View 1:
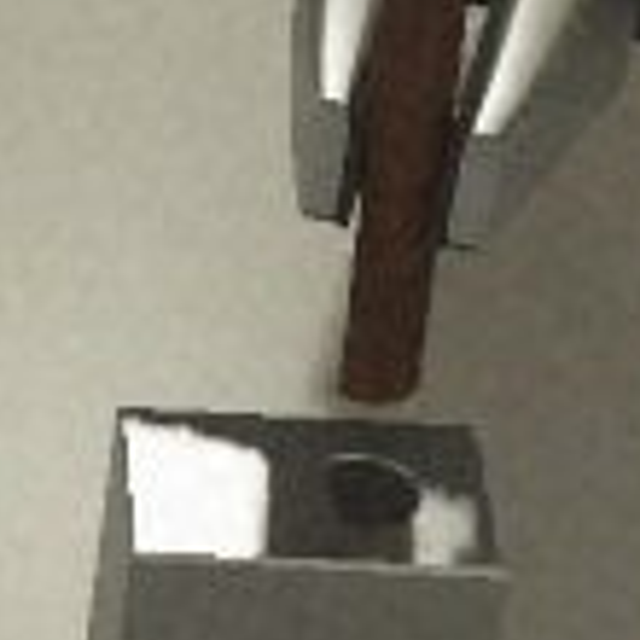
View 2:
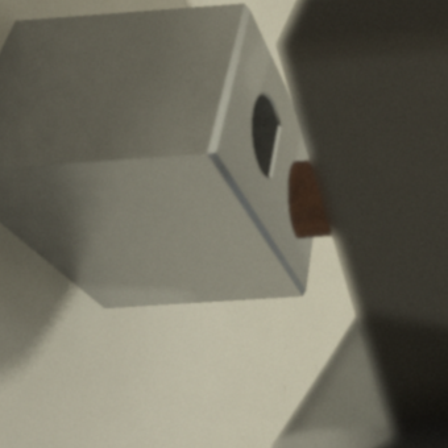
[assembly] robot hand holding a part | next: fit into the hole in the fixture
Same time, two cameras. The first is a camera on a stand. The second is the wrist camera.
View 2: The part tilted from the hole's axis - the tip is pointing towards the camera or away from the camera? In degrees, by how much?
Towards, 4°

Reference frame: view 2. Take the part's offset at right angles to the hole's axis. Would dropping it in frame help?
No

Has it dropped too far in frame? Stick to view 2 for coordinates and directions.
Yes

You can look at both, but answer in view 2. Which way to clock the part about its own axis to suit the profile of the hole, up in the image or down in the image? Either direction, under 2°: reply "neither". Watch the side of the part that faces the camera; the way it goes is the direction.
Down

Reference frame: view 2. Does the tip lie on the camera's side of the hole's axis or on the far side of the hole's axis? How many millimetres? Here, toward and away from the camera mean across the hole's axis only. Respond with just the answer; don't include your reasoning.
Camera's side, 8.8 mm
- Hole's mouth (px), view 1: [365, 490]
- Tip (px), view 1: [372, 375]
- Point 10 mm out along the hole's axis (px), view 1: [377, 421]
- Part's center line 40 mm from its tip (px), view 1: [405, 95]
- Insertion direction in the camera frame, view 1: [-0.09, 0.83, 0.55]
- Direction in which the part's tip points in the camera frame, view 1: [-0.04, 0.80, 0.59]
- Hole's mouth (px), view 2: [267, 135]
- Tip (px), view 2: [297, 200]
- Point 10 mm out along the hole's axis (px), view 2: [331, 131]
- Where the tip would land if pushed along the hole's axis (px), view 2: [250, 203]
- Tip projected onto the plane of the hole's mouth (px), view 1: [363, 421]
